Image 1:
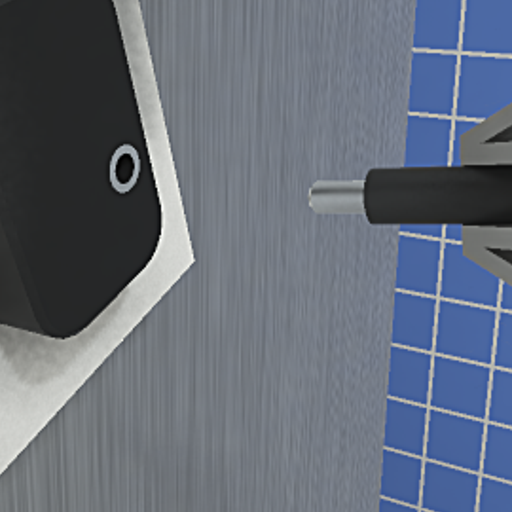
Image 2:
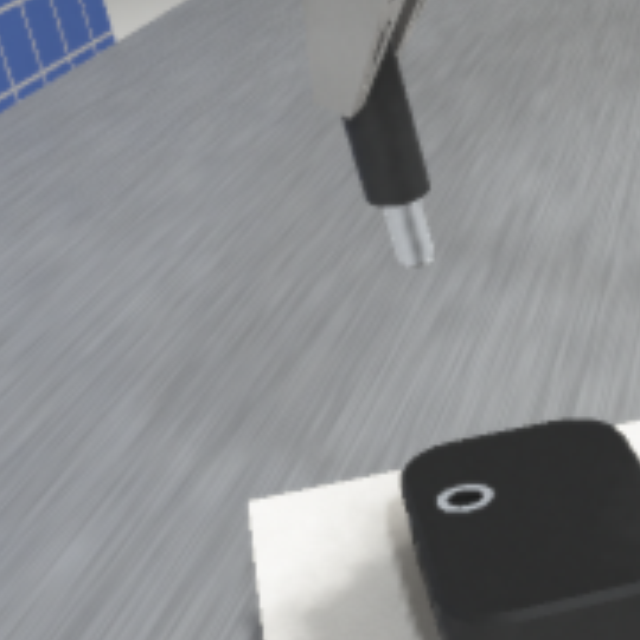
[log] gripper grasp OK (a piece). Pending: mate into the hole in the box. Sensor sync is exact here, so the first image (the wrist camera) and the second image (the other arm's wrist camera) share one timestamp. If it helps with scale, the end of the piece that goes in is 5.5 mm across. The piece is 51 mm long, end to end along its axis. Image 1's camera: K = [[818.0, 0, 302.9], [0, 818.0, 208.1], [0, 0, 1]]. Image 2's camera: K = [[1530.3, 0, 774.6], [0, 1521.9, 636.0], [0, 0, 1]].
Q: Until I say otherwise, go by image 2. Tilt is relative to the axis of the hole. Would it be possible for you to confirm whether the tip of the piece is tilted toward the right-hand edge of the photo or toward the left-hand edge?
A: It is tilted toward the right-hand edge.

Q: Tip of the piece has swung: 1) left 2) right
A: 2

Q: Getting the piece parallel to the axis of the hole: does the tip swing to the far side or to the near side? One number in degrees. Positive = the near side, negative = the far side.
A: 8

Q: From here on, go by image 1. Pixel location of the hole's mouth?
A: [124, 168]

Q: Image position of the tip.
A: [313, 197]

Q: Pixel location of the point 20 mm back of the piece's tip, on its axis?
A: [425, 195]

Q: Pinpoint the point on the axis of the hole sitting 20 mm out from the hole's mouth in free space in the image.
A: [214, 182]

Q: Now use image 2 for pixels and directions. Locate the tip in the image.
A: [417, 261]

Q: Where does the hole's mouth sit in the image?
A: [465, 498]

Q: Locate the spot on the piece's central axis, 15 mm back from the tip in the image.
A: [390, 165]

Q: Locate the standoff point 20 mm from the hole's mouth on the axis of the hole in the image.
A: [441, 384]

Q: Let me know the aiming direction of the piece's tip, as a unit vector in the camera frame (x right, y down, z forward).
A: [0.09, 0.74, 0.67]

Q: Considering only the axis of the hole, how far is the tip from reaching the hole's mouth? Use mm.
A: 39.9 mm

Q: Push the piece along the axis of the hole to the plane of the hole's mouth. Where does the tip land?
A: [466, 498]

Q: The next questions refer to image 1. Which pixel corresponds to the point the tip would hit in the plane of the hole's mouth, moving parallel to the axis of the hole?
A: [124, 168]

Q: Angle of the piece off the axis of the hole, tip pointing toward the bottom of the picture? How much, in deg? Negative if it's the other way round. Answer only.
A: 9

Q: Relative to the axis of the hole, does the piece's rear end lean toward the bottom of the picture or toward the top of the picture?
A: up
